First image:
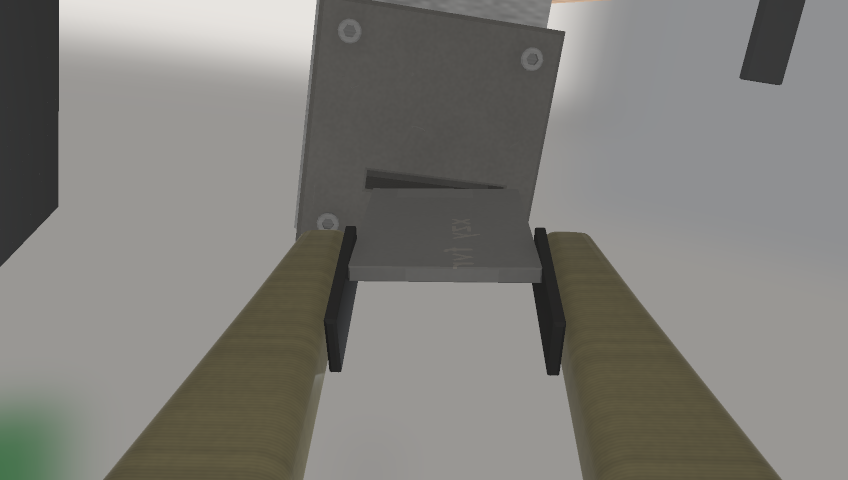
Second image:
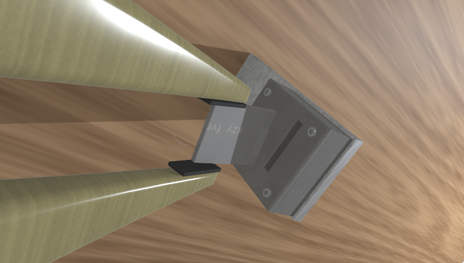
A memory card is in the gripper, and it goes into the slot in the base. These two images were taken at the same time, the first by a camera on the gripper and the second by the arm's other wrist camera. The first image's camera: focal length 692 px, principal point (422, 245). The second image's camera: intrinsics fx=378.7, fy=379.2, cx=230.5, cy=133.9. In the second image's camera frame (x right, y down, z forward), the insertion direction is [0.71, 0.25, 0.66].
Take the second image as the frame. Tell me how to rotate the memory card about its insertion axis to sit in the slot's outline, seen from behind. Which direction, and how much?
Clockwise, 9 degrees
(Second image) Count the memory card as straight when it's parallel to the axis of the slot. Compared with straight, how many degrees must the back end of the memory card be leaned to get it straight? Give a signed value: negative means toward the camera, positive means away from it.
+4°
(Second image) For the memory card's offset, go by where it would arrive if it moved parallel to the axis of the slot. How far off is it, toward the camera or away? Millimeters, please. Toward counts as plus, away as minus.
-1.2 mm
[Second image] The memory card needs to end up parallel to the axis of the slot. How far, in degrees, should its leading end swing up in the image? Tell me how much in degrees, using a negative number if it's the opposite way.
-9
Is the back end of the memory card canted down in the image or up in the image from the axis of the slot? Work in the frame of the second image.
Down
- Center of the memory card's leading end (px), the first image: (445, 194)
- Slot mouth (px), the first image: (435, 188)
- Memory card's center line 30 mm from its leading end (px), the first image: (444, 268)
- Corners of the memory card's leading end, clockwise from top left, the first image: (373, 187), (518, 188), (517, 200), (373, 199)
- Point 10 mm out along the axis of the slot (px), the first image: (442, 200)
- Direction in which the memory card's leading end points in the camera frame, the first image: [0.03, -0.38, 0.92]
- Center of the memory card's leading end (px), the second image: (263, 138)
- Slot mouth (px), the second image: (281, 146)
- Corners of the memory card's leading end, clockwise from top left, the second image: (273, 110), (276, 112), (254, 165), (251, 162)
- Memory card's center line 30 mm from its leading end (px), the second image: (207, 131)
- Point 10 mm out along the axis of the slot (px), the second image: (266, 140)
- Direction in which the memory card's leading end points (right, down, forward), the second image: [0.71, 0.08, 0.70]
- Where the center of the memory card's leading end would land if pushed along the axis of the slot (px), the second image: (280, 144)
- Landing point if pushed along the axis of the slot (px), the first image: (437, 181)
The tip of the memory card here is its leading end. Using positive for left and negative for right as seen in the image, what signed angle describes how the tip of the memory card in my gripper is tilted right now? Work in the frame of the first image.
-8°
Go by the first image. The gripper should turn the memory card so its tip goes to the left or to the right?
So the tip goes to the left.
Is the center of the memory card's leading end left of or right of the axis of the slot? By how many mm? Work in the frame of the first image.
Right, 0.3 mm
